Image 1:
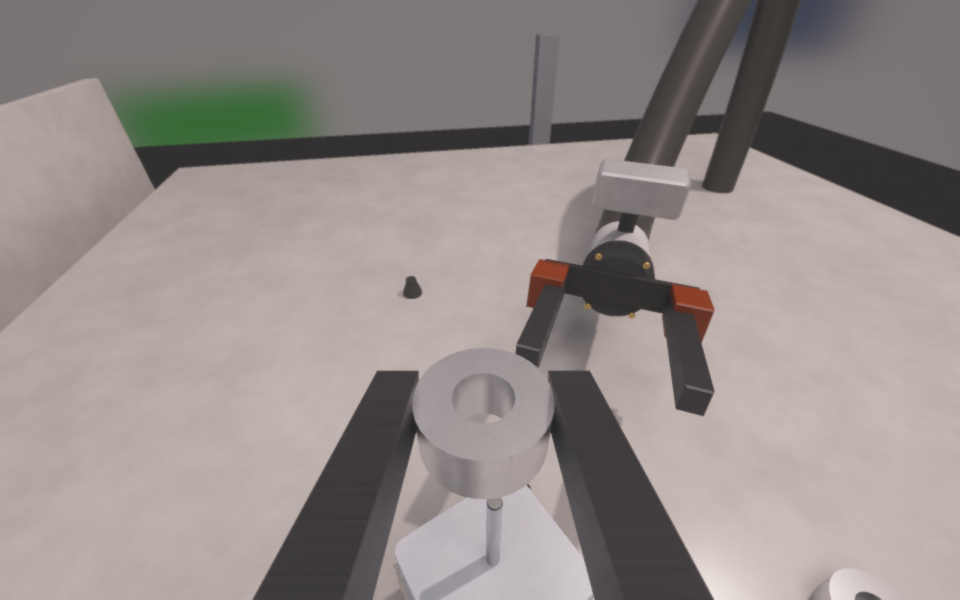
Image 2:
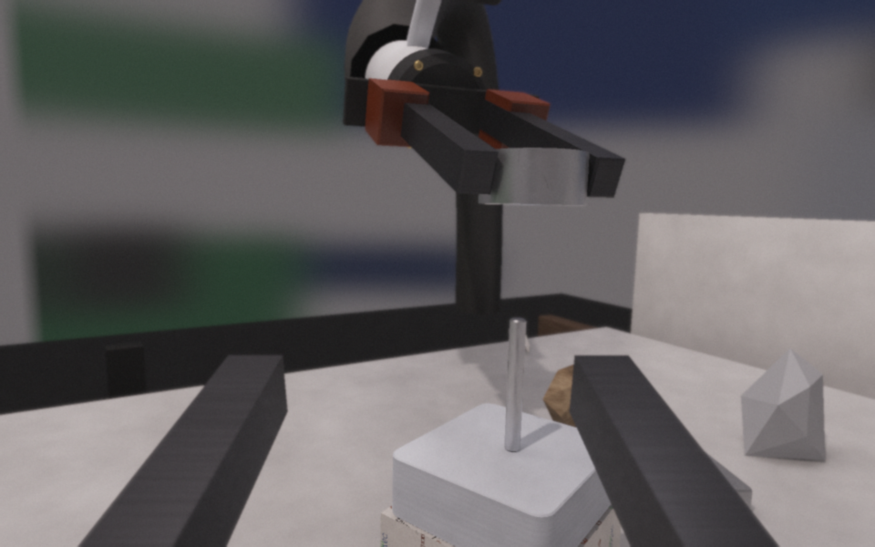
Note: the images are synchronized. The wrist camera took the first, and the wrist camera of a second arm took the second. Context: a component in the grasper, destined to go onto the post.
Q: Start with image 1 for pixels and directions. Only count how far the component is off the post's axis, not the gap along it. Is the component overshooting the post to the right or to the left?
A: left

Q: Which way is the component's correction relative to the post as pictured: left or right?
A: Right

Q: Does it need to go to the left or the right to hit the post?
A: right

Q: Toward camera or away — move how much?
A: 1.6 mm away from the camera.

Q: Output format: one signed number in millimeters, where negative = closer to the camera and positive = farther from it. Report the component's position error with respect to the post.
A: -1.6

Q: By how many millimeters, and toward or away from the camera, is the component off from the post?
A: 1.6 mm toward the camera.
